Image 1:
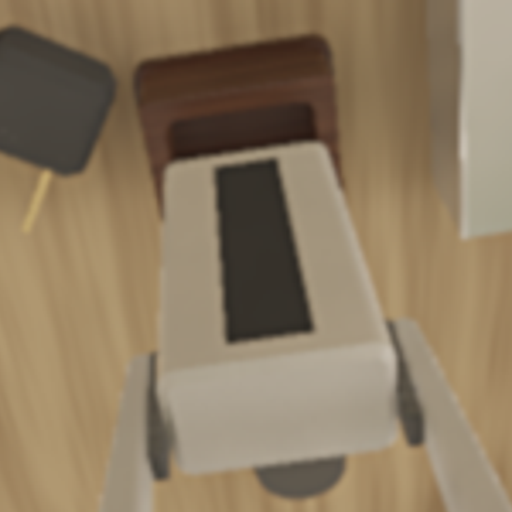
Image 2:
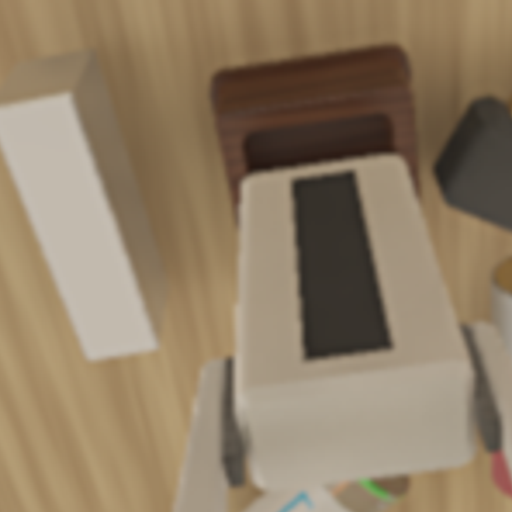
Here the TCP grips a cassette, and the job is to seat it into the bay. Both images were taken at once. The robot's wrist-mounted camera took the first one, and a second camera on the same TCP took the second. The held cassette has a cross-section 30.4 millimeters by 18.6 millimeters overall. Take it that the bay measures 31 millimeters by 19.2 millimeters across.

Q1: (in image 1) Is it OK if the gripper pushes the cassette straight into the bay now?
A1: Yes. It's lined up and straight, so guide it straight in.
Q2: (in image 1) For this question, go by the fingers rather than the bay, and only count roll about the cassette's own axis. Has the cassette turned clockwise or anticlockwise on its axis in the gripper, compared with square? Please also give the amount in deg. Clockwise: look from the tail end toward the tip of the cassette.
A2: 0.0°
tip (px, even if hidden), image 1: (249, 193)
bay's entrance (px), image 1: (244, 154)
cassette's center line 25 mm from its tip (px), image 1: (259, 263)
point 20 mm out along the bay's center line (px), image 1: (250, 199)
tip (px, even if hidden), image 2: (327, 205)
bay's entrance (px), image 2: (321, 165)
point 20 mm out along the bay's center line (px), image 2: (328, 211)
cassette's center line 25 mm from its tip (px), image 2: (337, 277)
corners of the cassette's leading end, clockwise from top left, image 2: (248, 179), (396, 157), (402, 231), (262, 251)
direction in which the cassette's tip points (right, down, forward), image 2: [-0.04, -0.56, 0.83]
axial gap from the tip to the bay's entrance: 18 mm
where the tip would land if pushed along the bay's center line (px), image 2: (321, 165)
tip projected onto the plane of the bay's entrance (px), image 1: (244, 154)
